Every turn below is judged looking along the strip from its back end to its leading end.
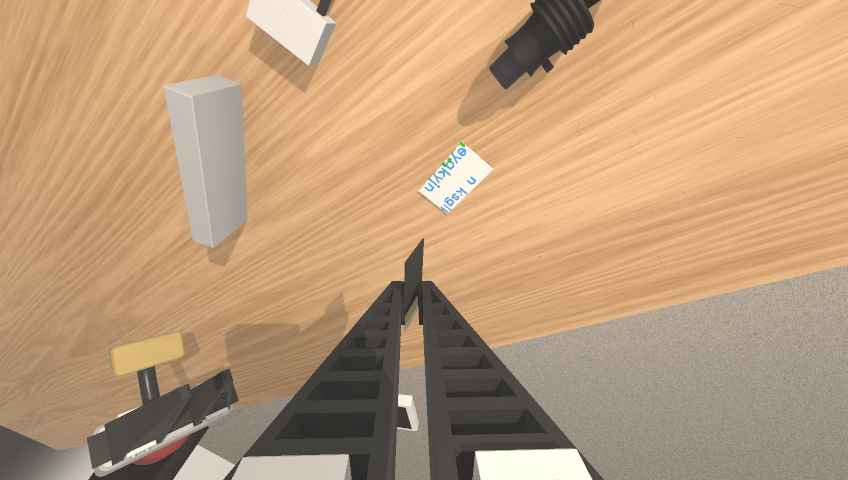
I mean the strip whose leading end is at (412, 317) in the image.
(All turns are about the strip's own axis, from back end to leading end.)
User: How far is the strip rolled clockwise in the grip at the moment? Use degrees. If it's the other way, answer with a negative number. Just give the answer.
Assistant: +25
